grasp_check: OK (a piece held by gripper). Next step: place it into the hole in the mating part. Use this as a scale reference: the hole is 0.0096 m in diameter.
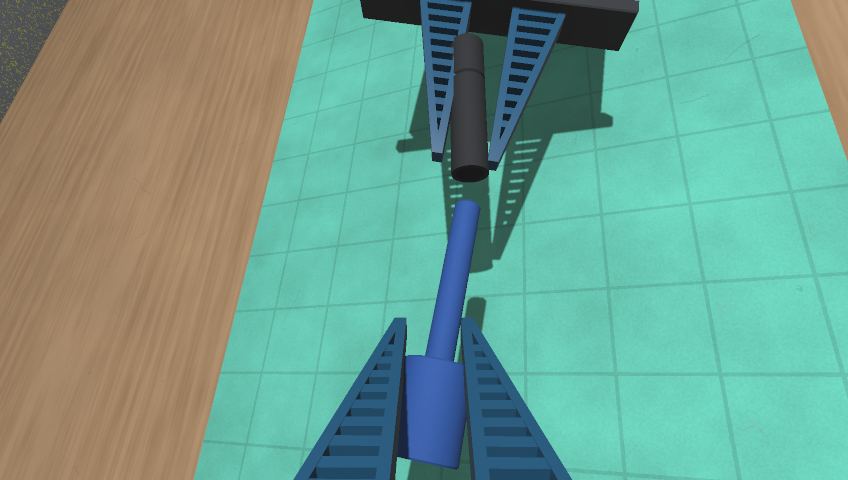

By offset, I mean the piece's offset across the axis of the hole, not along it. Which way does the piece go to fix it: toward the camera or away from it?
Away from the camera, 3 mm.
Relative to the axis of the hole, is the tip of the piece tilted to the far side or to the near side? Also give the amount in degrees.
far side, 5.2°
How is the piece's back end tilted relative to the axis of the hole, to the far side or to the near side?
near side
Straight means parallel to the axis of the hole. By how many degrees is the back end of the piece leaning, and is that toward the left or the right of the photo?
10.7°, toward the left.
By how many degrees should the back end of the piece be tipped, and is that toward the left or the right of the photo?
10.7°, toward the right.
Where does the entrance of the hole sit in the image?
(470, 174)
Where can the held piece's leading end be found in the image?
(468, 203)
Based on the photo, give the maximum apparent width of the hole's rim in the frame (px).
28 px
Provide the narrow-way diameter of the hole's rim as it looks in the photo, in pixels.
13 px
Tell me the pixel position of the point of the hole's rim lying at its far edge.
(470, 180)
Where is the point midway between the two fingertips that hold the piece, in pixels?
(433, 326)
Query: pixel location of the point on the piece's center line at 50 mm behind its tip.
(439, 356)
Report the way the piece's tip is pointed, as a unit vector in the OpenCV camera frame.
[0.20, -0.90, 0.40]
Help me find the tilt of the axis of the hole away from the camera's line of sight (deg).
62.5°
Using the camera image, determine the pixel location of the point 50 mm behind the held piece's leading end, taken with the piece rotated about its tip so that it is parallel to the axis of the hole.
(472, 362)
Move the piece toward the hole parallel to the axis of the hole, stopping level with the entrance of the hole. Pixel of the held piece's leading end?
(467, 169)
